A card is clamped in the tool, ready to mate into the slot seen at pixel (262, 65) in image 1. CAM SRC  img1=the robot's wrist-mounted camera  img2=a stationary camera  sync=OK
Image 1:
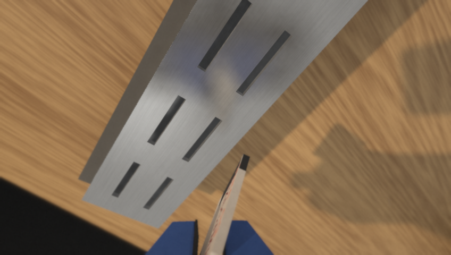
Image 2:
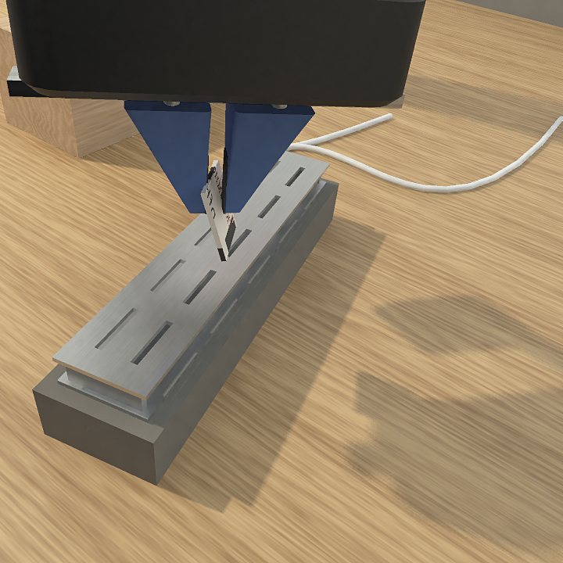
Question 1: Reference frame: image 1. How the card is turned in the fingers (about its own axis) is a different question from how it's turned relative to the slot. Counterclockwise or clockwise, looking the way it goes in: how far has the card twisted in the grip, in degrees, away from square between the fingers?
clockwise, 18.6 degrees

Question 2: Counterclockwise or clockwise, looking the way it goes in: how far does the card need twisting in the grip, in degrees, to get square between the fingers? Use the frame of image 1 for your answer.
counterclockwise, 18.6 degrees

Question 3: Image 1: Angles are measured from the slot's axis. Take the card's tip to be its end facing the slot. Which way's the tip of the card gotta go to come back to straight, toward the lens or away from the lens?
Toward

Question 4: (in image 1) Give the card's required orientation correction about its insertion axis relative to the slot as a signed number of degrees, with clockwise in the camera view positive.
16.2°

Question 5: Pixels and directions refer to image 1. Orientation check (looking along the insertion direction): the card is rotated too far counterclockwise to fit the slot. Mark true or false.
True

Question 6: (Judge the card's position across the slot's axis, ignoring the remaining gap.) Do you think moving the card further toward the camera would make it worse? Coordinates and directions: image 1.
No

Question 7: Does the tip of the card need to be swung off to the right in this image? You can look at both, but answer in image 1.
No.
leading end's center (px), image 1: (233, 180)
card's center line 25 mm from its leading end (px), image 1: (209, 251)
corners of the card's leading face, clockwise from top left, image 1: (243, 153), (250, 156), (224, 203), (218, 201)
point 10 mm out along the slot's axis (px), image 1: (266, 78)
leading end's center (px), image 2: (229, 243)
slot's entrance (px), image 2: (238, 242)
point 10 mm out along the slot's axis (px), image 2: (239, 225)
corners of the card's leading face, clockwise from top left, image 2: (231, 226), (236, 225), (226, 261), (221, 261)
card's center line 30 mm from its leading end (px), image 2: (211, 180)
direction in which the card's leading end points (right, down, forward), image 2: [0.17, 0.75, 0.64]
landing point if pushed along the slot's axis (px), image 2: (227, 283)
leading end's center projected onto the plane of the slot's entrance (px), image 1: (231, 139)
